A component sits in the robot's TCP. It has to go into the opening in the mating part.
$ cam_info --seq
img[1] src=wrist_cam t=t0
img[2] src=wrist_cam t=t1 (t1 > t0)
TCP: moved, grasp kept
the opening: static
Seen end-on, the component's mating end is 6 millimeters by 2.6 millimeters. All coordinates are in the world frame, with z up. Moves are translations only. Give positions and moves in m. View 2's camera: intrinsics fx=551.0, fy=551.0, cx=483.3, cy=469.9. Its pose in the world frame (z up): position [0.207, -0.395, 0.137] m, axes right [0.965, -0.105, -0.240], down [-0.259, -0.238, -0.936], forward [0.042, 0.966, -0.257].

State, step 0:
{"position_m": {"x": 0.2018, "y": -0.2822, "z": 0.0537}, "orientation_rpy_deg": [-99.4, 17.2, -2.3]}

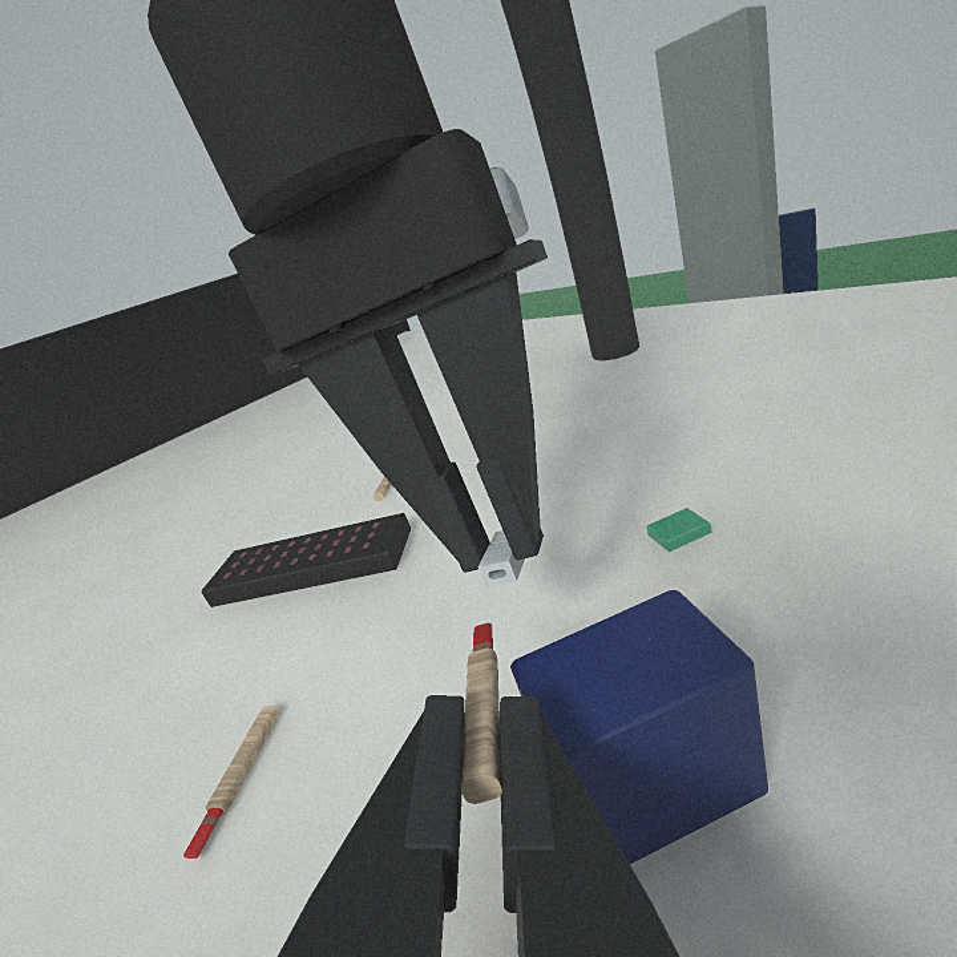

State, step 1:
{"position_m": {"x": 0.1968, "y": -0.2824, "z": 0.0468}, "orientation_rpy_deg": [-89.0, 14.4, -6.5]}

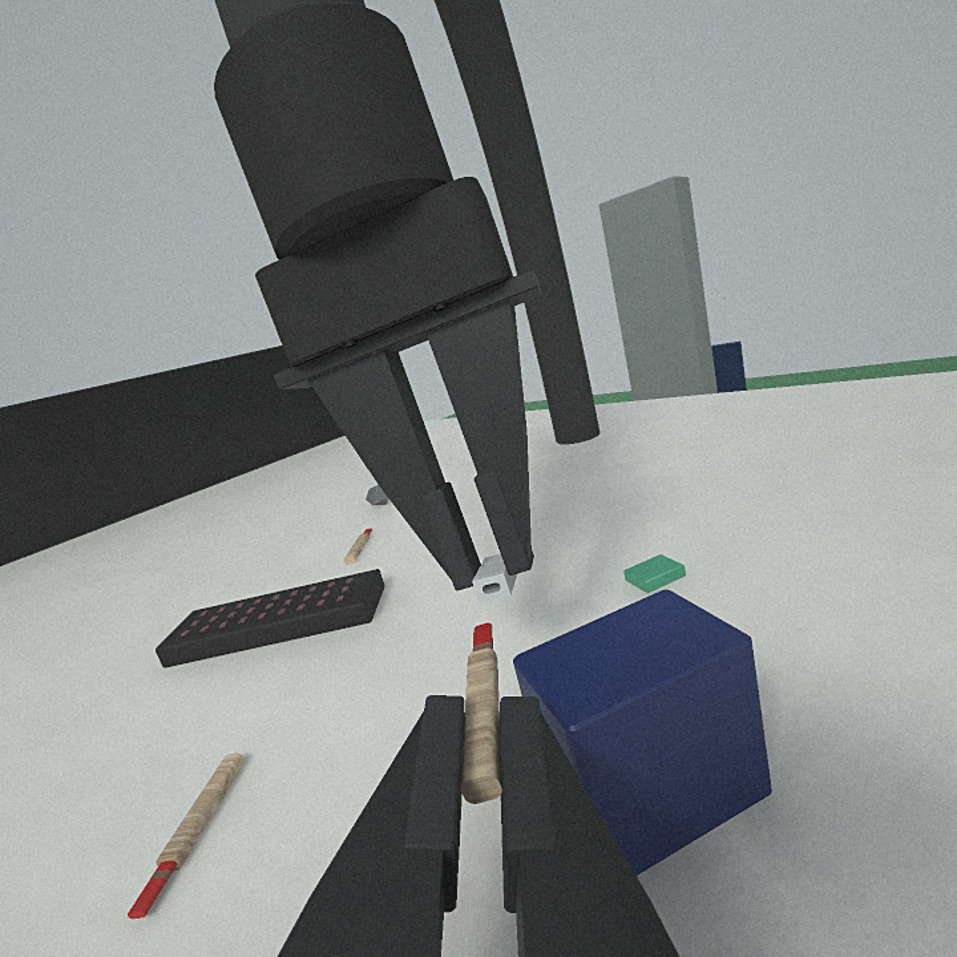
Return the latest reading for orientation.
[-89.0, 14.4, -6.5]
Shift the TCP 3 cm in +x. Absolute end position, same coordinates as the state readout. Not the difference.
{"x": 0.2268, "y": -0.2824, "z": 0.0468}
